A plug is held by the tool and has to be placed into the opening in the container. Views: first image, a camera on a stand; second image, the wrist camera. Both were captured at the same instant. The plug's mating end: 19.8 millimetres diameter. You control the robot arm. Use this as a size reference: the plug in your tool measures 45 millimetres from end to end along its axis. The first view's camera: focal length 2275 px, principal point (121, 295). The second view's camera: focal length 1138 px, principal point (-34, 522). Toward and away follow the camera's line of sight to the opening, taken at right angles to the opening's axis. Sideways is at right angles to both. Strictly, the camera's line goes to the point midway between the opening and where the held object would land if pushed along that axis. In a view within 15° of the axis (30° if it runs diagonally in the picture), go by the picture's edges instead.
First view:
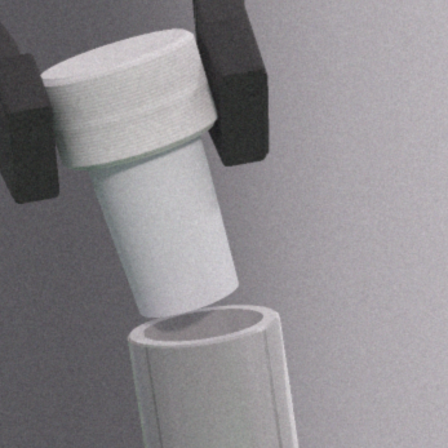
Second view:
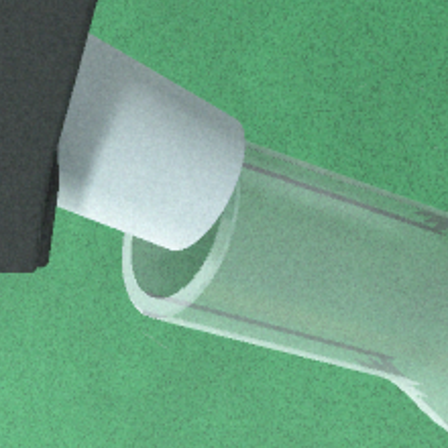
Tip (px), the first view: (189, 297)
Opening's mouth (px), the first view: (203, 324)
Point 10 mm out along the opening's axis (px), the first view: (194, 267)
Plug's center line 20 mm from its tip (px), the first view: (155, 189)
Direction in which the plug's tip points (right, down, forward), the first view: [0.30, 0.93, 0.24]
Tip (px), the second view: (199, 184)
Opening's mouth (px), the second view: (175, 223)
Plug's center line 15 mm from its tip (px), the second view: (102, 137)
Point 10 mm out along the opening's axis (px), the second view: (114, 205)
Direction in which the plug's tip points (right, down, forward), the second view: [0.88, 0.27, 0.39]
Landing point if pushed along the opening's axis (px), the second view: (218, 190)
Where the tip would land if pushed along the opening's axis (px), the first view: (191, 314)

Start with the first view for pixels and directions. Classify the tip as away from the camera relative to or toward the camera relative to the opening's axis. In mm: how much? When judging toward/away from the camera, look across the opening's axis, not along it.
9.0 mm away

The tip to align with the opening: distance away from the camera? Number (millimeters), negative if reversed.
-9.0

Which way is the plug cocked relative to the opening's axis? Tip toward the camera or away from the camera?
Away

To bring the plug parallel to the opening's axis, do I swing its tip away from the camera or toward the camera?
Toward

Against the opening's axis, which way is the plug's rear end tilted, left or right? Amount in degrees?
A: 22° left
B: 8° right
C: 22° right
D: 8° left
D

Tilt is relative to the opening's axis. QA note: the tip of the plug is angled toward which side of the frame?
Right

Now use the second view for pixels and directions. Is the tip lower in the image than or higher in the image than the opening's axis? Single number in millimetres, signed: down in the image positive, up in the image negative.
-5.7

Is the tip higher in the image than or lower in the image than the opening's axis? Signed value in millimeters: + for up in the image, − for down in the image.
5.7
